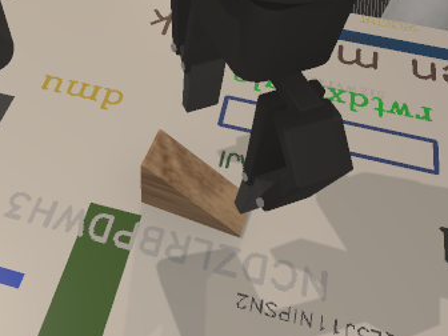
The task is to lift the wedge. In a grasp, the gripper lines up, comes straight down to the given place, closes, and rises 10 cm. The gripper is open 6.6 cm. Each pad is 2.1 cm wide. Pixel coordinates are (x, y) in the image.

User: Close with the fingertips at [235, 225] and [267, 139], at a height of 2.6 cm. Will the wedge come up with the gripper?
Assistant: No.
